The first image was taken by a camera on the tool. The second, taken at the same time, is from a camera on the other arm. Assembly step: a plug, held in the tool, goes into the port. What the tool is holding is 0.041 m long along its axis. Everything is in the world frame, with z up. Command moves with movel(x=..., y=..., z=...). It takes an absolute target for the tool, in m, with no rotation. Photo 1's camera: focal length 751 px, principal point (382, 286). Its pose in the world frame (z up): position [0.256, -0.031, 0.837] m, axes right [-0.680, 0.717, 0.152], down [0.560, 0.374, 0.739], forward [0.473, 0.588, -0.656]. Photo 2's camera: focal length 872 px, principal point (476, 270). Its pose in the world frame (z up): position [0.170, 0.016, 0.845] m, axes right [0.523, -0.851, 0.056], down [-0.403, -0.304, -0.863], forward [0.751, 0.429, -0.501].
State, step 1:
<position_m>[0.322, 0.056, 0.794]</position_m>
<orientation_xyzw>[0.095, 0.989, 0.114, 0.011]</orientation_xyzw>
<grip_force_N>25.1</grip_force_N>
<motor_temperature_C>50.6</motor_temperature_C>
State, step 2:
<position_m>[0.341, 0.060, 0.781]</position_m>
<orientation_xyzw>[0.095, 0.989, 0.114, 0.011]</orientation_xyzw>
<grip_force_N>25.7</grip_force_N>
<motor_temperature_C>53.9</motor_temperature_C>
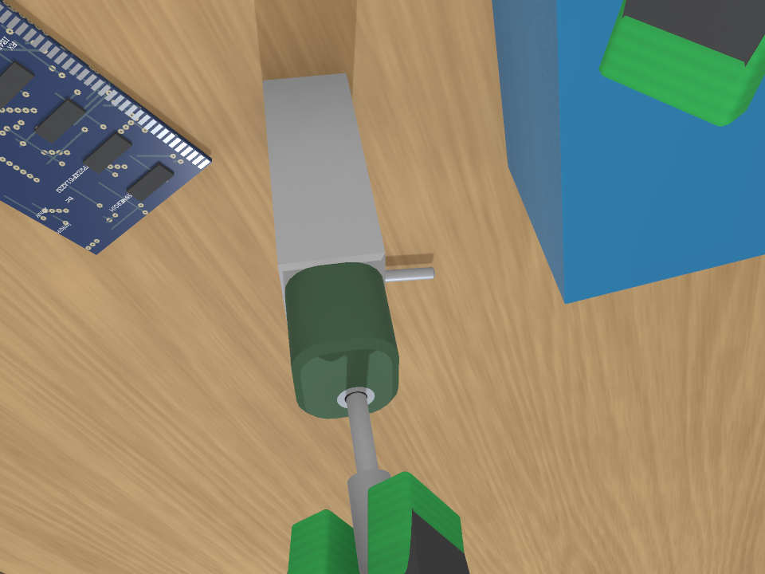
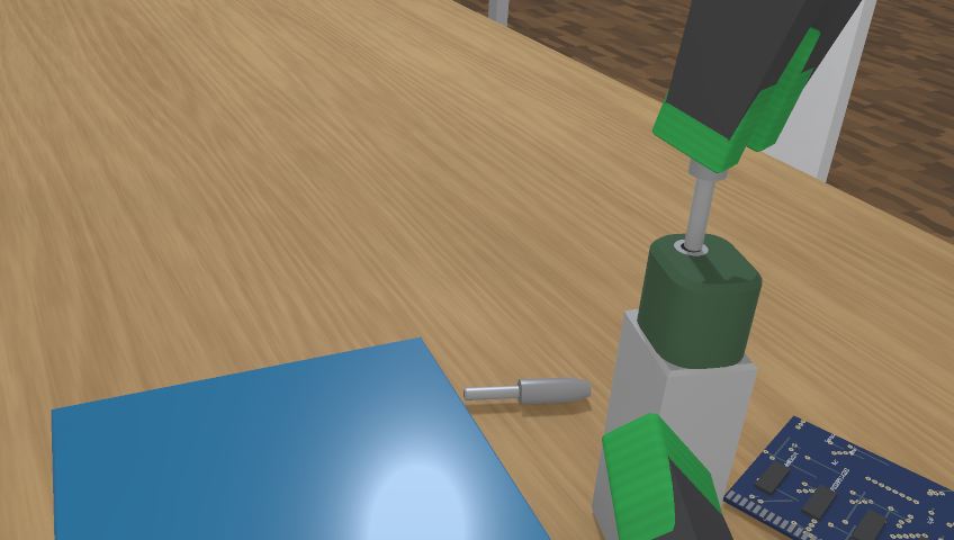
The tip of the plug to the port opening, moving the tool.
movel(x=0.342, y=0.061, z=0.781)

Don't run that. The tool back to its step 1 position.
movel(x=0.322, y=0.056, z=0.794)

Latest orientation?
[0.095, 0.989, 0.114, 0.011]
